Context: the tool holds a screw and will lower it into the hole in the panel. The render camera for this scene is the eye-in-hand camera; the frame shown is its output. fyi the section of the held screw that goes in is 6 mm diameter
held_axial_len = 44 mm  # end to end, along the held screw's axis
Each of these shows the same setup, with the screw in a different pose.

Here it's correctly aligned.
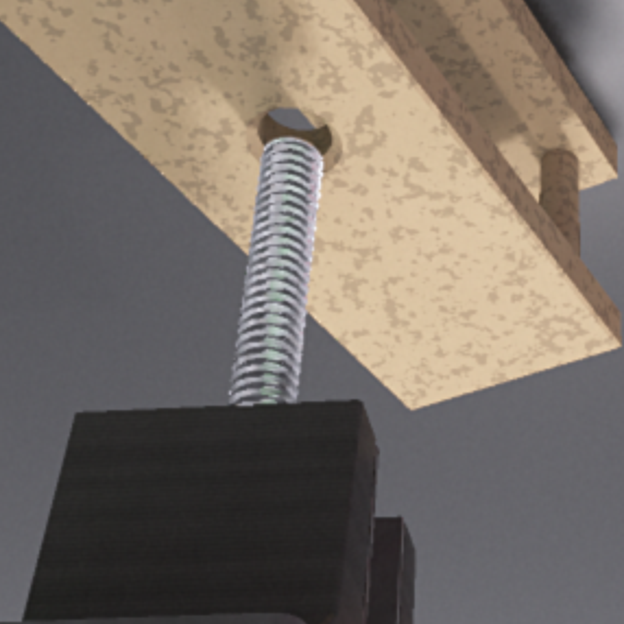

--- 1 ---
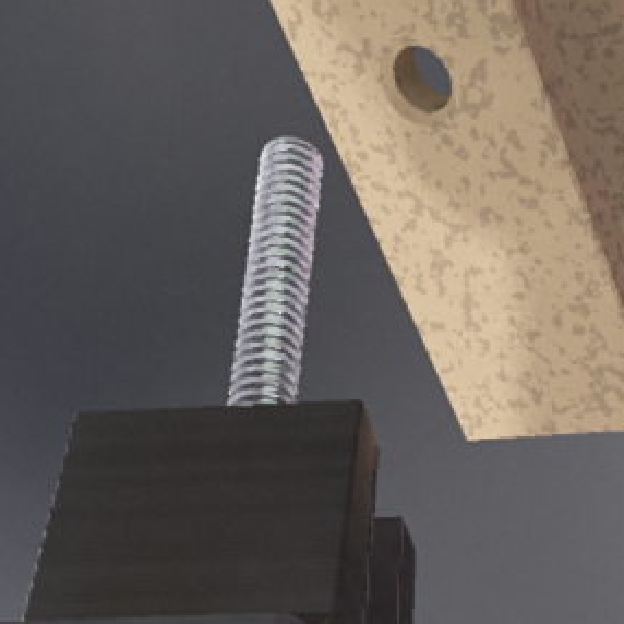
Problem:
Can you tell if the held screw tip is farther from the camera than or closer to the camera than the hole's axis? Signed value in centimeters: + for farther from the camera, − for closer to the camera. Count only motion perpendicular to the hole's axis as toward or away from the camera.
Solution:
0.18

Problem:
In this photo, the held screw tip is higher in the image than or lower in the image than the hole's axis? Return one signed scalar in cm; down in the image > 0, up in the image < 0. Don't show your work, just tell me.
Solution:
-0.15
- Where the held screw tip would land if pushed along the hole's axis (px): [397, 78]
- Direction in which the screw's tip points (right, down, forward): [0.00, -0.88, 0.47]
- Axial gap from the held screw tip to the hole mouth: 1.97 cm

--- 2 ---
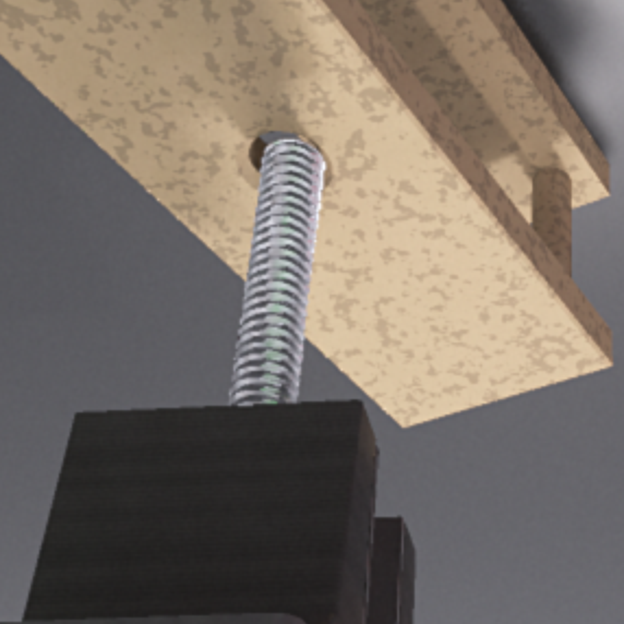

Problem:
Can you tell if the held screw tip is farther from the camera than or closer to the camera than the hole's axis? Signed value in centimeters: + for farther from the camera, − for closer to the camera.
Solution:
-0.16

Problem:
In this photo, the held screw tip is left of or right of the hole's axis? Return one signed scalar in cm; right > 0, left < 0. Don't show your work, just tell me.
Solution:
0.08
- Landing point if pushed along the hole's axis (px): [294, 157]
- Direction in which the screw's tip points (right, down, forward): [0.00, -0.88, 0.48]
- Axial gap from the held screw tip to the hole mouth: 0.02 cm

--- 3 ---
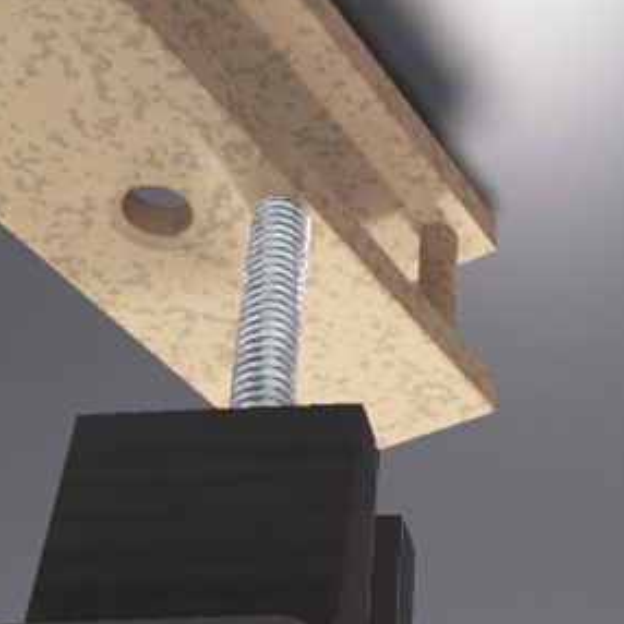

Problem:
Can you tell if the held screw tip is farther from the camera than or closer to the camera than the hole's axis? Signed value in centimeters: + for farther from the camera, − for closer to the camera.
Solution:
-0.44

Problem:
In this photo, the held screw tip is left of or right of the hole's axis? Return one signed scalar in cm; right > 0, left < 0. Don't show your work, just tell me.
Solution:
1.21
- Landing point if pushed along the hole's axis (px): [281, 213]
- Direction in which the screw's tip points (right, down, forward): [-0.06, -0.77, 0.63]
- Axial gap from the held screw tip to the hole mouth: 0.05 cm

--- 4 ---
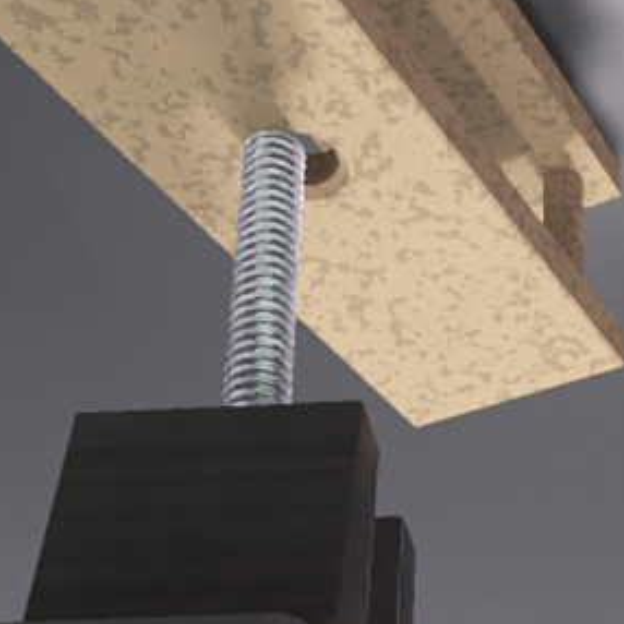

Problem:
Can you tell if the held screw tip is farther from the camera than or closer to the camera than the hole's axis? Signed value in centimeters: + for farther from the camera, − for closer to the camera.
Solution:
-0.23

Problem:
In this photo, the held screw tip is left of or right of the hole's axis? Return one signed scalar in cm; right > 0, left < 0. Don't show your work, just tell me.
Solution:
-0.28
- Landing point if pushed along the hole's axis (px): [274, 145]
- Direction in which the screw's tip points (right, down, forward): [-0.04, -0.89, 0.45]
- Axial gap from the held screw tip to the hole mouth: 0.05 cm

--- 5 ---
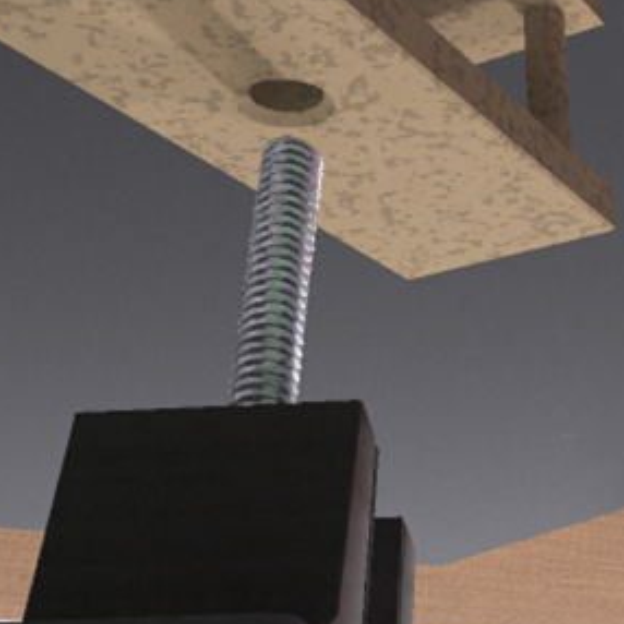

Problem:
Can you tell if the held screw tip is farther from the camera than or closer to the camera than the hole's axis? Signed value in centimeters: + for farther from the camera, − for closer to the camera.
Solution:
0.19

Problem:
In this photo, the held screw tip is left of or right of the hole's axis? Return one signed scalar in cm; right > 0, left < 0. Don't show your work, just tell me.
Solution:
0.05
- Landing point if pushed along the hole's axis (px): [292, 114]
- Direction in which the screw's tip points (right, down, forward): [0.00, -0.88, 0.47]
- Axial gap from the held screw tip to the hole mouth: 0.45 cm

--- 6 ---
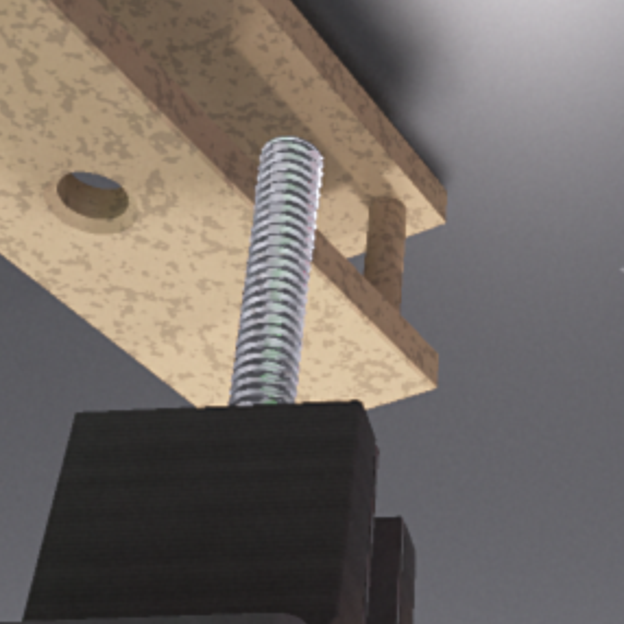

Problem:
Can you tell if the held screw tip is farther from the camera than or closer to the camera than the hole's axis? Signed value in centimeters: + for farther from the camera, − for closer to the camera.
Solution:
-1.61

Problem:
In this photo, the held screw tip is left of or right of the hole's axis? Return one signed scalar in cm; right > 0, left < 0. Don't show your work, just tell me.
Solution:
1.83
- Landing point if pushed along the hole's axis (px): [294, 138]
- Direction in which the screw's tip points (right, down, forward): [0.00, -0.88, 0.47]
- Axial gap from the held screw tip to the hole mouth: 0.22 cm

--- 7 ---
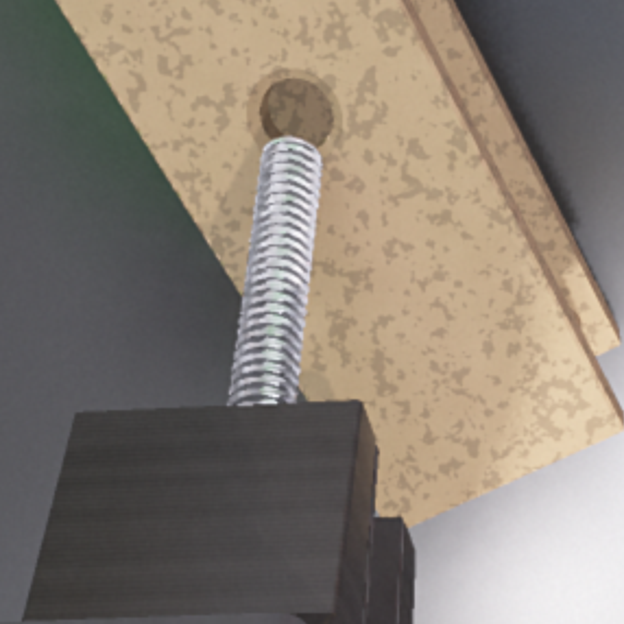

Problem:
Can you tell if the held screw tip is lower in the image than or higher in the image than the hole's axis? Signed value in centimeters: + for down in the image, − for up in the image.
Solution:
0.31
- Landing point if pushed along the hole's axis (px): [297, 150]
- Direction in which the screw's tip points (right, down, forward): [0.00, -0.88, 0.47]
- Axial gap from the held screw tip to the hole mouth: 0.27 cm
